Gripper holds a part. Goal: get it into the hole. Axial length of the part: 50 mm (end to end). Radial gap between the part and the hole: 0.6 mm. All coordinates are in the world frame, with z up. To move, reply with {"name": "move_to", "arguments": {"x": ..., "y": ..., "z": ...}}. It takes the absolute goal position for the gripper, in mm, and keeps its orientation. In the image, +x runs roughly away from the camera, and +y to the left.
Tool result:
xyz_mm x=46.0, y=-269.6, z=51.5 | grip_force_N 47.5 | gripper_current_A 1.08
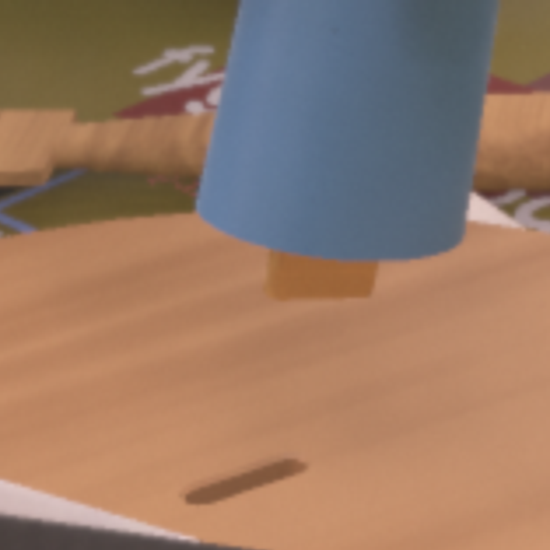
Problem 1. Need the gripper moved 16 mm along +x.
{"name": "move_to", "arguments": {"x": 62.0, "y": -269.6, "z": 51.5}}
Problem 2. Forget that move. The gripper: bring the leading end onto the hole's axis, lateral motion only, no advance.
{"name": "move_to", "arguments": {"x": 43.8, "y": -261.7, "z": 51.5}}
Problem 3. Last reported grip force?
47.5 N
